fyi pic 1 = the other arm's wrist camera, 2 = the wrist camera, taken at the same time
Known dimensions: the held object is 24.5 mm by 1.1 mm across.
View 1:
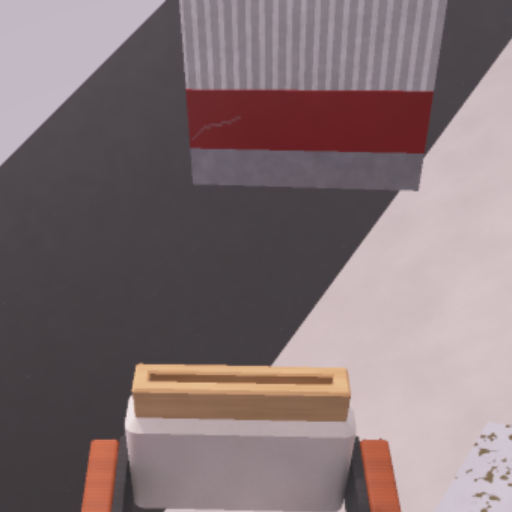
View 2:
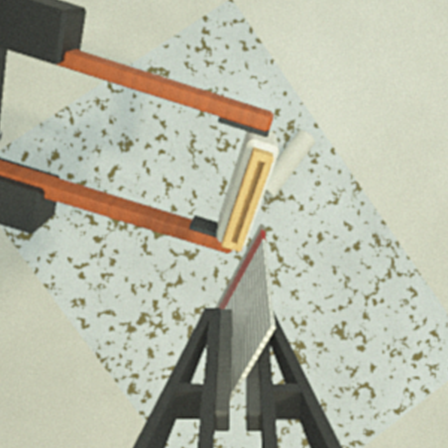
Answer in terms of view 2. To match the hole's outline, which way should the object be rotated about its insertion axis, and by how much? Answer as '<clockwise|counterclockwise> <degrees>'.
counterclockwise 9
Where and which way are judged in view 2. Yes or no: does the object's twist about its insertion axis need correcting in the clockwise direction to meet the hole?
No
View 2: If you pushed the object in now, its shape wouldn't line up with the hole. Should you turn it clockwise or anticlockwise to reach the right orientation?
Turn it anticlockwise.
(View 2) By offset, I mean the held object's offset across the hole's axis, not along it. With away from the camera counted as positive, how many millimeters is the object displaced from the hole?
5.8 mm
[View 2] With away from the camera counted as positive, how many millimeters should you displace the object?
-5.8 mm
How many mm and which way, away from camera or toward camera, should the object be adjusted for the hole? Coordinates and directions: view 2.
5.8 mm toward the camera.
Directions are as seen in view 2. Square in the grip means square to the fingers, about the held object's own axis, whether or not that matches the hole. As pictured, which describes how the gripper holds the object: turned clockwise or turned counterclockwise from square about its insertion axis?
It's held turned clockwise from square.
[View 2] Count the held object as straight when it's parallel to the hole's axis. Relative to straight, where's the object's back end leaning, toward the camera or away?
It's leaning toward the camera.
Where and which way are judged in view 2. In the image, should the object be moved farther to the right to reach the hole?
Yes
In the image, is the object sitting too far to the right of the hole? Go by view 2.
No
